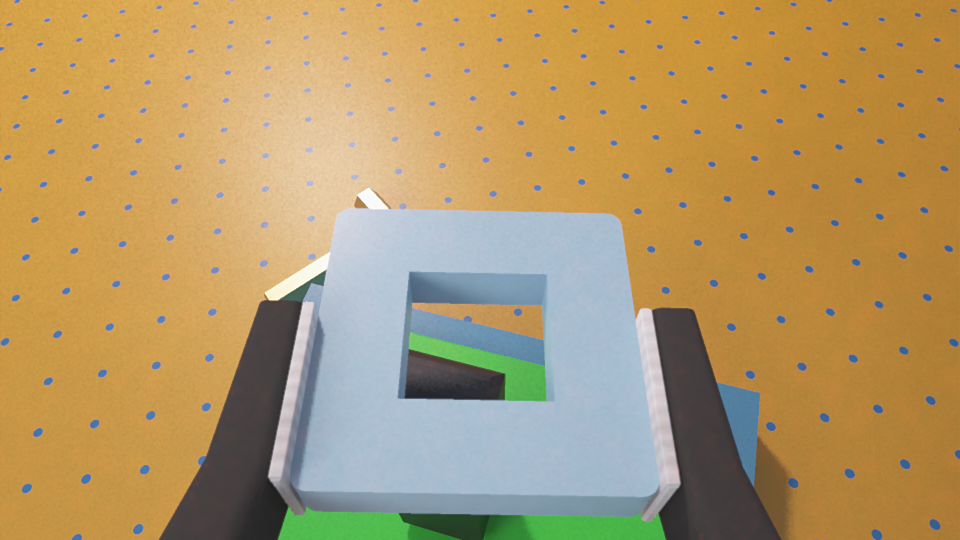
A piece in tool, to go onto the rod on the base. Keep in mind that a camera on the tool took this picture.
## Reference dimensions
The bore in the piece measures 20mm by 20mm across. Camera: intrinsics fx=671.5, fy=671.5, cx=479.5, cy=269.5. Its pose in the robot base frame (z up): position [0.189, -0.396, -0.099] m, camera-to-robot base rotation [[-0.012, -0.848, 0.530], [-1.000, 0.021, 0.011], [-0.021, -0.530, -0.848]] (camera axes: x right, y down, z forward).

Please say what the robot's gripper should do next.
Tilt the piece's tail end 3 degrees left and 4 degrees closer to the camera, pivoting on its leading end. Turn it 15 degrees clockwise, as seen from its tail end. Move the piece 7 mm left. Then guide it straight on.
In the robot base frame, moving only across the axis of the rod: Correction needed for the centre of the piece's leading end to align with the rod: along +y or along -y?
+y
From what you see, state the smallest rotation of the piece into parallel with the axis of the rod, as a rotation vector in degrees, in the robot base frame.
[-2, -4, 0]
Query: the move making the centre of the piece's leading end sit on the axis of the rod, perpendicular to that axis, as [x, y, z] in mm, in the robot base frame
[-1.0, 7.2, 0.0]
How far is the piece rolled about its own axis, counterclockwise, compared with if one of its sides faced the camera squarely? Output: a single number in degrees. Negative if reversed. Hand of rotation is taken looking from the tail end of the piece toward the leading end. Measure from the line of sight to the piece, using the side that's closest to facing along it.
1
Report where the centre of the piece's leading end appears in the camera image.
(476, 361)
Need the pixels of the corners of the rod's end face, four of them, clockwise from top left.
(407, 354), (491, 376), (465, 462), (376, 437)
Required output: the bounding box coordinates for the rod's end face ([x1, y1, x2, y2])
[376, 354, 491, 462]
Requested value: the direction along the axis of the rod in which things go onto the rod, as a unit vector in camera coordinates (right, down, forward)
[0.02, 0.53, 0.85]
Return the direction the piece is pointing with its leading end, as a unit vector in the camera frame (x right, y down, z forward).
[-0.02, 0.59, 0.81]
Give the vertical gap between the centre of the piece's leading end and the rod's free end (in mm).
15 mm
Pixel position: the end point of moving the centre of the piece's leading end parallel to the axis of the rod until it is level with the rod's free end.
(478, 399)
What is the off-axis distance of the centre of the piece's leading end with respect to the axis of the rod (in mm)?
7 mm
